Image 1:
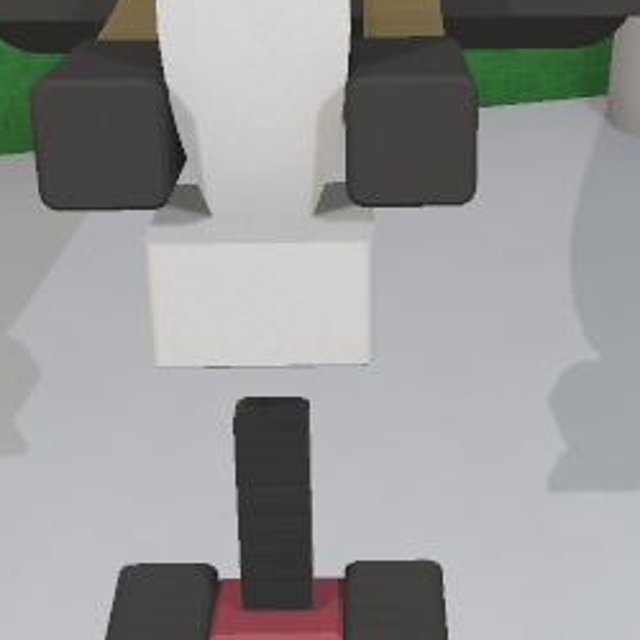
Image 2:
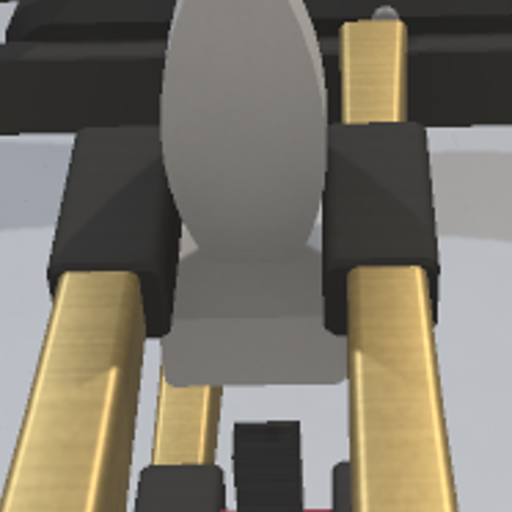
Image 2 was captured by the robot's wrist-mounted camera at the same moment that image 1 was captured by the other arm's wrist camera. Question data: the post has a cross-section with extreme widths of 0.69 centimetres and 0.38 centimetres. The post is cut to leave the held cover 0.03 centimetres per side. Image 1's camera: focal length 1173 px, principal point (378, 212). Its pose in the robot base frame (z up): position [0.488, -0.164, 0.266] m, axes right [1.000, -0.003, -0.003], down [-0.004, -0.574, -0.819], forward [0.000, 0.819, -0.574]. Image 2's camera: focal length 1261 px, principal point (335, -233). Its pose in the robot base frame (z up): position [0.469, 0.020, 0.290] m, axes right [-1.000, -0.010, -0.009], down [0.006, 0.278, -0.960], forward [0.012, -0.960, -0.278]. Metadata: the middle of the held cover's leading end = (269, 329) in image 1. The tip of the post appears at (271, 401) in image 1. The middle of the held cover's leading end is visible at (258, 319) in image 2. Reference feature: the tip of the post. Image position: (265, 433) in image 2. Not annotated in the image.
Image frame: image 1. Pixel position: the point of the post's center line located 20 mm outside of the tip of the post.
(264, 197)
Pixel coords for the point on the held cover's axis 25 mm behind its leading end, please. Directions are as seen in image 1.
(257, 38)
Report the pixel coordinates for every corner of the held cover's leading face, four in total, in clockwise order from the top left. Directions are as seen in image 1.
(176, 296), (372, 293), (375, 367), (150, 370)
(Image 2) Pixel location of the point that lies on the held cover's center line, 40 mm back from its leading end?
(239, 25)
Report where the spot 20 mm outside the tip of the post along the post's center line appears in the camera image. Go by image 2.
(256, 310)
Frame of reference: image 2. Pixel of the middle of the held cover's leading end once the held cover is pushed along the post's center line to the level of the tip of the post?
(263, 379)
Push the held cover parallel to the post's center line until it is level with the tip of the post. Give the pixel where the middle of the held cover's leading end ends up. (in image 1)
(273, 434)
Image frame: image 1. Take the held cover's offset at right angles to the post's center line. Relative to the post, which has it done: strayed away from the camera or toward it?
toward
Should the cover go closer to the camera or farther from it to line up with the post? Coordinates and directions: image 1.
Farther
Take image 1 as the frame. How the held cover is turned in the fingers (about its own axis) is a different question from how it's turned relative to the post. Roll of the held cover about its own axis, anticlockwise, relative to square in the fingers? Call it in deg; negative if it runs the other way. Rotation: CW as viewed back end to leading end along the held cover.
0
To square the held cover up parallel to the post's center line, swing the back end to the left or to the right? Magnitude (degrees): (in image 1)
0°
